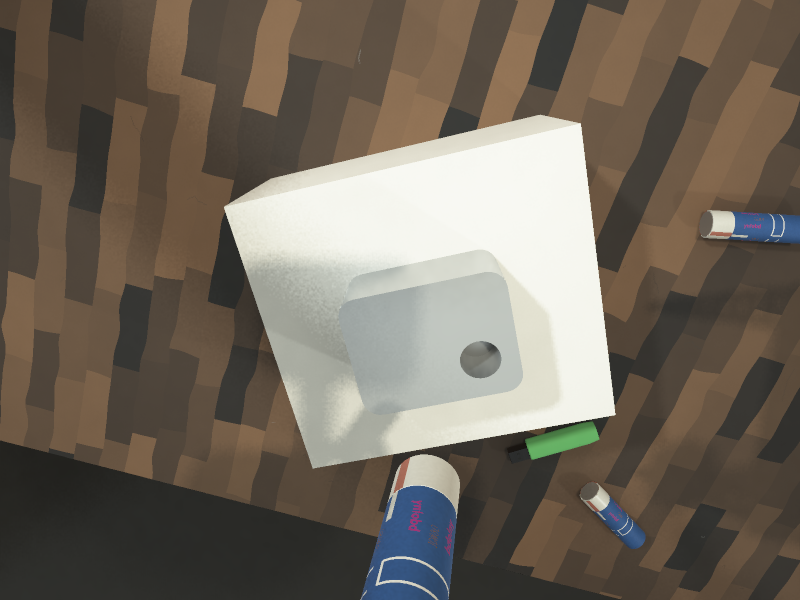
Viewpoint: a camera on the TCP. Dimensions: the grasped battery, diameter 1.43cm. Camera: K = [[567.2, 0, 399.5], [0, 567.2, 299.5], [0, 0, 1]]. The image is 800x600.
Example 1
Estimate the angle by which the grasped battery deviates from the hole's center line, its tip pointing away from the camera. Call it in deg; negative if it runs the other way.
3.0

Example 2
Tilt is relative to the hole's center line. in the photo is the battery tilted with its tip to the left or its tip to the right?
right

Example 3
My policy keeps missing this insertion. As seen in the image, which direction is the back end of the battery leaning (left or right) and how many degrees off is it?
Left, 7.0 degrees
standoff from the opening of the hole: 90 mm
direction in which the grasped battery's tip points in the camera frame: [0.16, -0.31, 0.94]
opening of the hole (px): (480, 359)
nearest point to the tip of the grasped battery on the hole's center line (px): (520, 537)

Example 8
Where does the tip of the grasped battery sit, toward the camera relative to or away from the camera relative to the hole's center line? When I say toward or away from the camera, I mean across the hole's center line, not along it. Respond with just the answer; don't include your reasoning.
toward

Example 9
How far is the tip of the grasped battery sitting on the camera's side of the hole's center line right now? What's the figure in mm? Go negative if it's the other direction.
18
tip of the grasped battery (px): (427, 481)
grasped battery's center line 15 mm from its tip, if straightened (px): (428, 531)
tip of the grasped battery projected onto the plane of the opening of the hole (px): (424, 322)

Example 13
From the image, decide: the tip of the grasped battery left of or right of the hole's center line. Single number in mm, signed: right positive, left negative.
-19

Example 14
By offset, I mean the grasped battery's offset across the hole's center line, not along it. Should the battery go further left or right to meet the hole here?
right
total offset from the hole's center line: 26 mm
